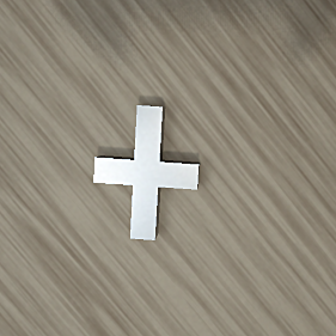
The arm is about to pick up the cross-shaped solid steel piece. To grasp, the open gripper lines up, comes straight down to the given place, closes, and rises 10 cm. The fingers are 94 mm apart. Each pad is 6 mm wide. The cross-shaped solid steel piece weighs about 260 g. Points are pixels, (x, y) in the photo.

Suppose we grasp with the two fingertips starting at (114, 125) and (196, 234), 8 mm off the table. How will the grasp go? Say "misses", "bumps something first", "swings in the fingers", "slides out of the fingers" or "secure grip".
secure grip
